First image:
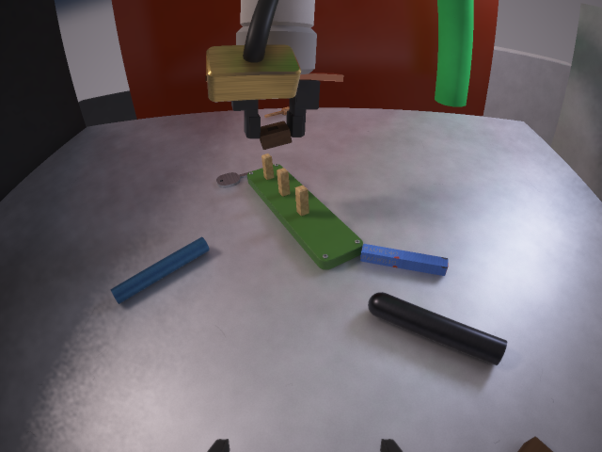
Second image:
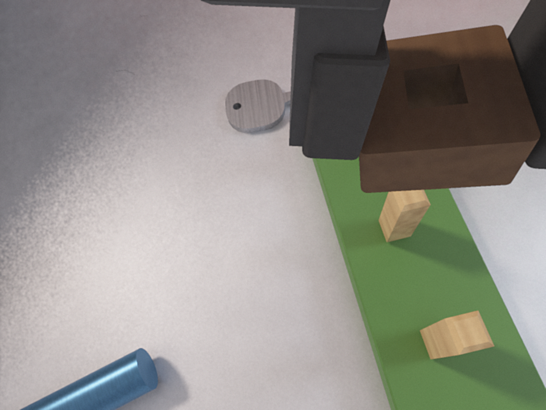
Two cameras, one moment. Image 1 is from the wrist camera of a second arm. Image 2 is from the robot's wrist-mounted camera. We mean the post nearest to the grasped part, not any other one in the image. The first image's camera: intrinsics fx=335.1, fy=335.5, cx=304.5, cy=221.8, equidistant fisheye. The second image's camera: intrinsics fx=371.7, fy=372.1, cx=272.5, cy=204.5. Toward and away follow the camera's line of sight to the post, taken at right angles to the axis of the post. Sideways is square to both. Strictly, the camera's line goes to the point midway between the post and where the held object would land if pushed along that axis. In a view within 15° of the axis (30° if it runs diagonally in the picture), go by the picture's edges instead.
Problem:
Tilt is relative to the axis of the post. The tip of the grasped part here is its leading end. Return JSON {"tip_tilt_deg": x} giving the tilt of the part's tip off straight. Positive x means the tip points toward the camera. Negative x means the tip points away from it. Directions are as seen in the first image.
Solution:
{"tip_tilt_deg": 3}
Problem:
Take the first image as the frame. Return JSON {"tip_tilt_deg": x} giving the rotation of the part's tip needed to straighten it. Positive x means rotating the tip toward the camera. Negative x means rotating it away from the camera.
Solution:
{"tip_tilt_deg": -3}
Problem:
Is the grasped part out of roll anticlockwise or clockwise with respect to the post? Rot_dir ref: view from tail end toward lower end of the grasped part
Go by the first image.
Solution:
Clockwise
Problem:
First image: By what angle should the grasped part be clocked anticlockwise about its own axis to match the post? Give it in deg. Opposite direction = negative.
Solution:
+15
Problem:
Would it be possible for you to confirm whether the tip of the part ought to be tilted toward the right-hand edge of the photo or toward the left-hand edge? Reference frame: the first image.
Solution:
It ought to be tilted toward the left-hand edge.
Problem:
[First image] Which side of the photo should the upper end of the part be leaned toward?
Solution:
The right.
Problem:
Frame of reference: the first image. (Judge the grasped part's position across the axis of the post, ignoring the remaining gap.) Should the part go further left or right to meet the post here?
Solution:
right
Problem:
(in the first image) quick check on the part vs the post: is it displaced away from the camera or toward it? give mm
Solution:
toward the camera, 3.0 mm
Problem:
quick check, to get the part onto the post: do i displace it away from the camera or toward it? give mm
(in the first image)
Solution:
away from the camera, 3.0 mm
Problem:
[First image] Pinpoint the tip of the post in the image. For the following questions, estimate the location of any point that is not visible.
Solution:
[282, 169]
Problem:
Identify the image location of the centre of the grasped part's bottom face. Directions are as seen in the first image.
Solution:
[275, 141]
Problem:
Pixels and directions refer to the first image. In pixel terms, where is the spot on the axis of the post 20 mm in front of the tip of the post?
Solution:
[280, 151]
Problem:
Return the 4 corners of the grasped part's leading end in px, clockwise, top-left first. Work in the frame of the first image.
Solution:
[259, 140], [286, 133], [292, 142], [263, 150]
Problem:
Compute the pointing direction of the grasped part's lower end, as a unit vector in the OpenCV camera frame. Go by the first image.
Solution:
[0.16, 0.79, 0.59]
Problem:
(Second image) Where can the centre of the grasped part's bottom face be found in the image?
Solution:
[424, 133]
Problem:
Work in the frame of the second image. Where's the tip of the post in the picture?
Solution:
[411, 193]
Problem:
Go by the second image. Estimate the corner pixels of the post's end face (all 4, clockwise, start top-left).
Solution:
[397, 187], [417, 181], [425, 200], [404, 205]
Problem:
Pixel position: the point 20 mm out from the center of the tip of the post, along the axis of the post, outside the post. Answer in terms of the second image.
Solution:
[429, 155]
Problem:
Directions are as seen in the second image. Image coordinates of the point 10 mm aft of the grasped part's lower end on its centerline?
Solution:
[431, 98]
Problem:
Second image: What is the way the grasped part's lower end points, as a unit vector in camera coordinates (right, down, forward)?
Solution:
[0.22, 0.47, 0.85]
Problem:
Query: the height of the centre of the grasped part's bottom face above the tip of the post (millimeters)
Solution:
32.2
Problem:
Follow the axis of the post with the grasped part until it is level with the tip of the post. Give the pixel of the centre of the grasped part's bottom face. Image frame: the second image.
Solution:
[396, 201]
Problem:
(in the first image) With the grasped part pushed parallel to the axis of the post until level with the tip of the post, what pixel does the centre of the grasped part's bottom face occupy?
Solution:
[278, 171]
